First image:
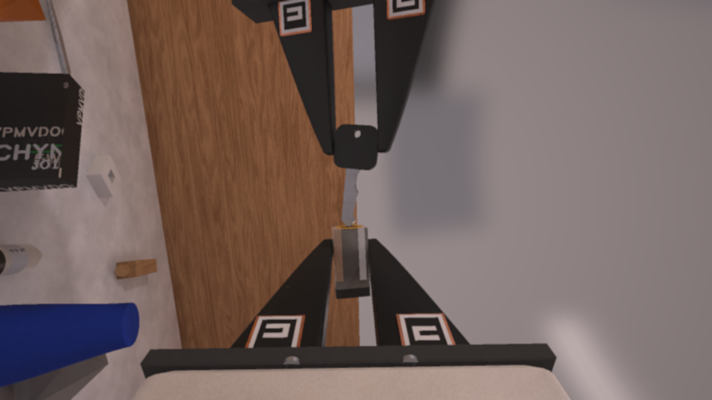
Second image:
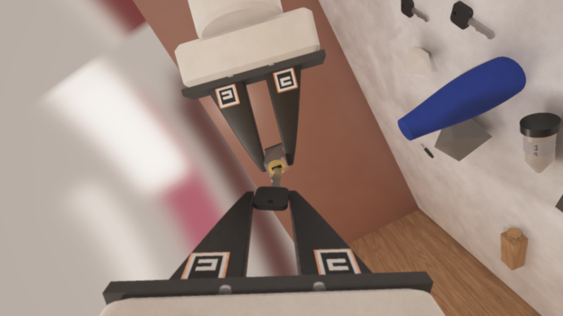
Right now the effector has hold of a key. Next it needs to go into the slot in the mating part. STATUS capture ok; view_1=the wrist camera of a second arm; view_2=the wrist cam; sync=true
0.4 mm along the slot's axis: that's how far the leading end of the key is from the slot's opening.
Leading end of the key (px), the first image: [348, 225]
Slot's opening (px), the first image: [349, 226]
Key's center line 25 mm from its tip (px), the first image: [353, 178]
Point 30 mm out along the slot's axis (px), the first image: [346, 169]
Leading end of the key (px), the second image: [277, 169]
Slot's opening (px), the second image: [276, 167]
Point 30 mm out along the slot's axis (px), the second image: [278, 186]
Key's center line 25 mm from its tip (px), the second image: [274, 185]
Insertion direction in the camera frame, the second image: [-0.06, -0.40, 0.91]
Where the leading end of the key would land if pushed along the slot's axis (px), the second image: [277, 168]
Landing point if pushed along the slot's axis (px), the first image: [348, 226]

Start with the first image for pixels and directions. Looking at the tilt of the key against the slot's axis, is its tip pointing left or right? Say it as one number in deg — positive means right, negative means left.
-8

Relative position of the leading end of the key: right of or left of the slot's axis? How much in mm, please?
0.2 mm left

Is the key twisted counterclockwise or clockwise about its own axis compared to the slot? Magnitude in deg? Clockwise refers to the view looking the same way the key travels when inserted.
22 degrees clockwise

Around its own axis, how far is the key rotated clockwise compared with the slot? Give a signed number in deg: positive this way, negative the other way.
22

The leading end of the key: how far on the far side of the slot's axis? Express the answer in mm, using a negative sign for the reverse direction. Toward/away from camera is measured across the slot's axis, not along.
1.3

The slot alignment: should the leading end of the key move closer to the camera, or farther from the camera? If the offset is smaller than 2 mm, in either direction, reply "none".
none

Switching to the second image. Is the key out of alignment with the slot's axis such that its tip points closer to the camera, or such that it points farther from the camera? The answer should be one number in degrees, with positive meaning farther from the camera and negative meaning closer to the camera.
-1

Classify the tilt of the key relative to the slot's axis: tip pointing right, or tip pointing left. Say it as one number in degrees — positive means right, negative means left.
8

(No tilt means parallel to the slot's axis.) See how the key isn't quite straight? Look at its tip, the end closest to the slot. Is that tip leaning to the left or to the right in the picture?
Right
